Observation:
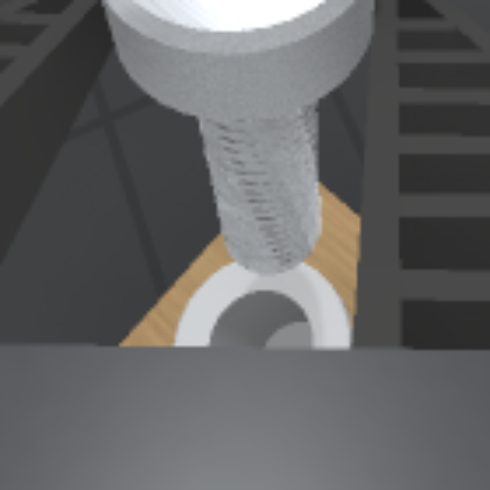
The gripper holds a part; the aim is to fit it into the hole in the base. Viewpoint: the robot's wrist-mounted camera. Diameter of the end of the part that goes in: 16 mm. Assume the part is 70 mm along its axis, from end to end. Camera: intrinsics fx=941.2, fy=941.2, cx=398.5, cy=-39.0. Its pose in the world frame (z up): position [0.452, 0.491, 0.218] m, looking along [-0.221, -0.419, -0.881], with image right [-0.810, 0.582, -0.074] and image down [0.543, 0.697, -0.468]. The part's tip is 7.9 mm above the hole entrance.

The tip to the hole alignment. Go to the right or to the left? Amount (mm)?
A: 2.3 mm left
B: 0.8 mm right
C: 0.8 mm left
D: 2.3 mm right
A
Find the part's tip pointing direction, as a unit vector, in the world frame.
[0.24, 0.13, -0.96]
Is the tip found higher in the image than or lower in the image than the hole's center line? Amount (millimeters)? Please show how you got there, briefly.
Tip at [272, 229], hole at [260, 345]
Gap along the axis ≈ 7.9 mm
Pushed straight in, it lands at [281, 239]
Its miss has a component of 106.1 px toward the top of the picture
Scale that way ≈ 6.35 px/mm
Offset = 106.1 / 6.35 = 16.7 mm
Final answer: 16.7 mm higher
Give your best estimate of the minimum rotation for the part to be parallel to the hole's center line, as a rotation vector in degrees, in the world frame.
[-7, 14, 0]
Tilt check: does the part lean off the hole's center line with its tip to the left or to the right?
left
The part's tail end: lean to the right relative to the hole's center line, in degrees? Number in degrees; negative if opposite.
7
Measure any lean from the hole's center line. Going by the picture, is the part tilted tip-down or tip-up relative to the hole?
tip-down
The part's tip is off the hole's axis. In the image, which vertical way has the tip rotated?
Down
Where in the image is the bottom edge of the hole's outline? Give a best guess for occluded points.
[257, 404]
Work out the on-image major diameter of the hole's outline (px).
116
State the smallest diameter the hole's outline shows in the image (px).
103
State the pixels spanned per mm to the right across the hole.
6.1
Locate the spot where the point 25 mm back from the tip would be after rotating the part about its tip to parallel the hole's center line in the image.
[237, 190]
